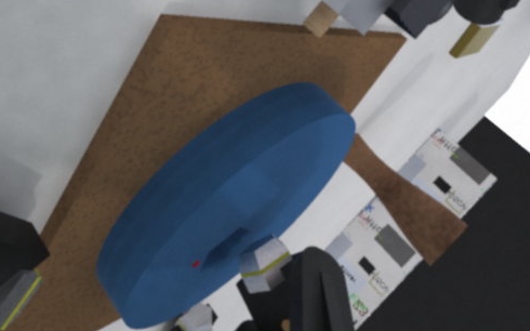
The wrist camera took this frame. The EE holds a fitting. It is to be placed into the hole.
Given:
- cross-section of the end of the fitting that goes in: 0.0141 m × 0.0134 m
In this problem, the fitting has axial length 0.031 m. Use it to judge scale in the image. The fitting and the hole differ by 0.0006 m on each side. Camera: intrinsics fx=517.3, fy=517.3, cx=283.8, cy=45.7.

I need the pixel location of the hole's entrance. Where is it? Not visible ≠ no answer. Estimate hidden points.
(225, 248)

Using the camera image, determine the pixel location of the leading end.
(258, 244)

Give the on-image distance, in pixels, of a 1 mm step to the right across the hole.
4.1

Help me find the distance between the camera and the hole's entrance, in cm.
14.4 cm

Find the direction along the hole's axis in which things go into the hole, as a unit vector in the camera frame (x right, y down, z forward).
[-0.66, -0.62, 0.43]

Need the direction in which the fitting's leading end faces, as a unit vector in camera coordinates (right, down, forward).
[-0.46, -0.88, 0.09]

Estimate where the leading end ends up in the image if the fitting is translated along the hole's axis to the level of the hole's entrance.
(247, 230)

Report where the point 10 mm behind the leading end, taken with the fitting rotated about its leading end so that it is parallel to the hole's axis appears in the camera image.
(283, 275)

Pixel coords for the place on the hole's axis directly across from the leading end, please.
(236, 262)

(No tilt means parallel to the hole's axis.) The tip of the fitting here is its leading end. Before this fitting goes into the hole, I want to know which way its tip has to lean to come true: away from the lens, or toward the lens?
Away from the lens

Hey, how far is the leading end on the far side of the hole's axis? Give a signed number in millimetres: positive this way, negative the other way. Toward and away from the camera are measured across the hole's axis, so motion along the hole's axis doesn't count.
1

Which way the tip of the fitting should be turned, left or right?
It should be turned to the left.

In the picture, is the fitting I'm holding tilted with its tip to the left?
No
